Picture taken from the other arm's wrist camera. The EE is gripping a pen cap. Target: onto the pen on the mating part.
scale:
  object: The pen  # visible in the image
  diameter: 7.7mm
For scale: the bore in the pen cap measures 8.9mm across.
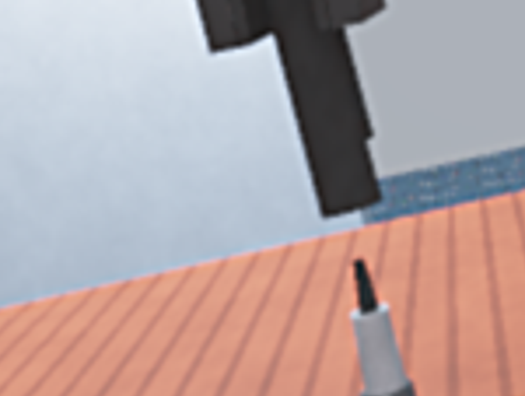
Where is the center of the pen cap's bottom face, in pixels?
[352, 209]
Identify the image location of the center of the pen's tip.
[358, 259]
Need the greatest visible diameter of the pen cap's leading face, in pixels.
65 px
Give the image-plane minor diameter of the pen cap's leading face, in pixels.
8 px
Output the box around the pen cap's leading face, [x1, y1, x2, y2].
[321, 199, 383, 219]
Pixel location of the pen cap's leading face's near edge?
[353, 213]
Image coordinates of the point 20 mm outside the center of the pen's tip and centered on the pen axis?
[334, 150]
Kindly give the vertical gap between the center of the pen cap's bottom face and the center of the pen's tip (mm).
8.7 mm
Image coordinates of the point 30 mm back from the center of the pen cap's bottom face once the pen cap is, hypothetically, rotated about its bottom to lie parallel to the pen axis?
[316, 45]
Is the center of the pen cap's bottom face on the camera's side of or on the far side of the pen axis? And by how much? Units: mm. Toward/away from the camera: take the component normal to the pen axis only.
Hard to tell from this view: somewhere between 1.0 mm to the camera's side and 10.0 mm to the far side. I'd look again from closer, or from another side.
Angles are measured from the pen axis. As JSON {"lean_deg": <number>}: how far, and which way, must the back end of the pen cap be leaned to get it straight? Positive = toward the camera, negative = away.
{"lean_deg": 5}
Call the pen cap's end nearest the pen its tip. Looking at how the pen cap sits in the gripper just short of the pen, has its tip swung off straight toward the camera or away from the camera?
Its tip has swung 5° toward the camera.
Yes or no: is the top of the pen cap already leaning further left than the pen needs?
yes
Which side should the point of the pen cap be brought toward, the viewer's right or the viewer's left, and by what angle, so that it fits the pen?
The viewer's left, 3°
